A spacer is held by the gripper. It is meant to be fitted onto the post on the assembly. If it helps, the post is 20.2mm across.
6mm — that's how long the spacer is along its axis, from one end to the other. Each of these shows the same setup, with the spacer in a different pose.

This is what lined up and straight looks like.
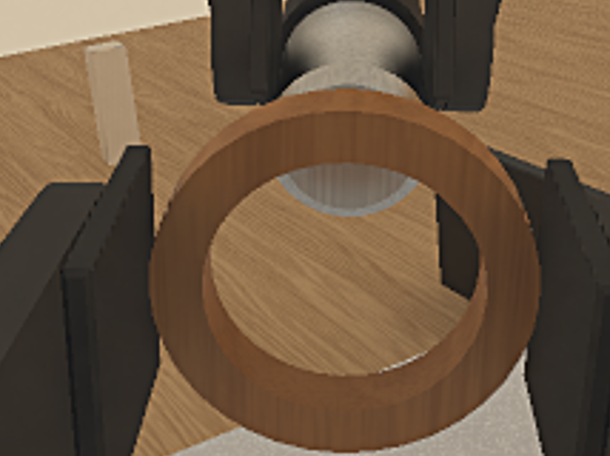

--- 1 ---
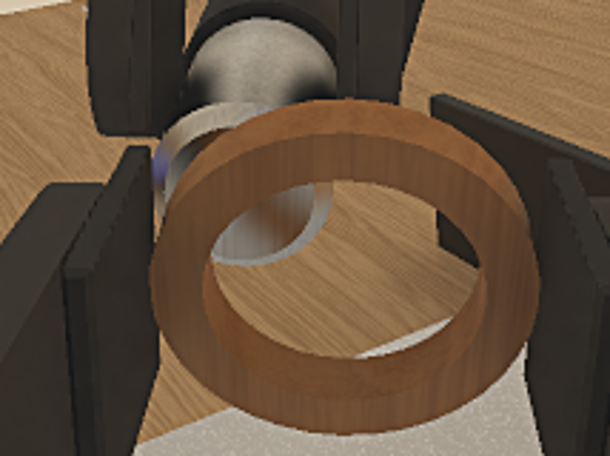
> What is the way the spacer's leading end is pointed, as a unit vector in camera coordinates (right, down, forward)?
[0.02, -0.52, 0.85]

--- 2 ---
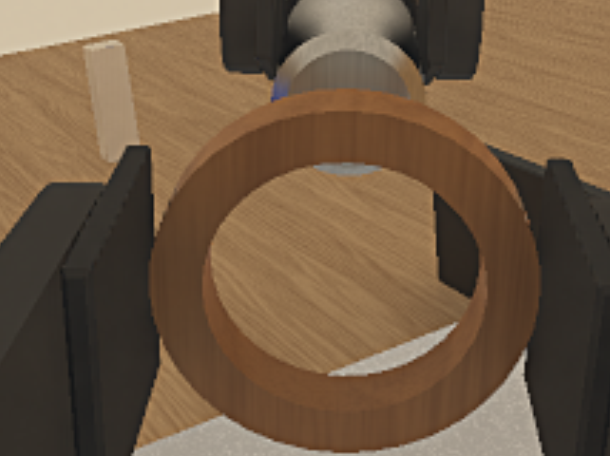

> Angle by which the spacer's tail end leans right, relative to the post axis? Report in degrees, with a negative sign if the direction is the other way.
0

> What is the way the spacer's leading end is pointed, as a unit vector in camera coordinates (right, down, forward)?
[0.01, -0.37, 0.93]

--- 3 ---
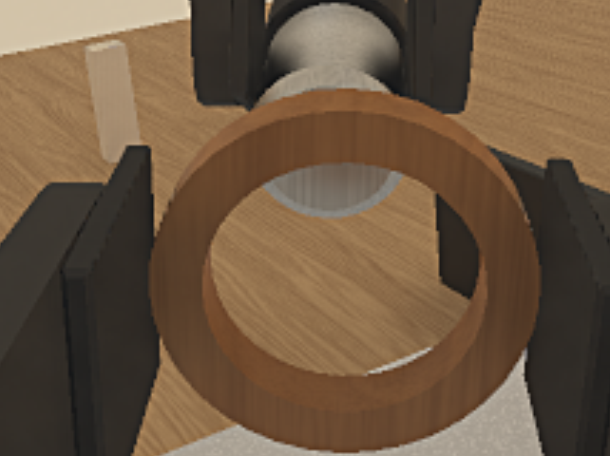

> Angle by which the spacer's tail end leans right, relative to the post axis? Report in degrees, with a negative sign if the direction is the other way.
0

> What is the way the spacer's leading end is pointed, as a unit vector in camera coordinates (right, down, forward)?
[0.01, -0.37, 0.93]

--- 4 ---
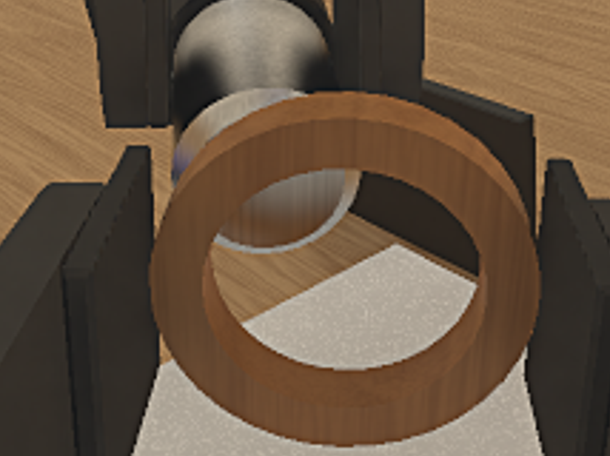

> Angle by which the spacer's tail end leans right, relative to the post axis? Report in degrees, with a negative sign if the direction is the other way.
-9

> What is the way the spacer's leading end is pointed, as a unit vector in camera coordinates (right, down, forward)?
[0.02, -0.43, 0.90]
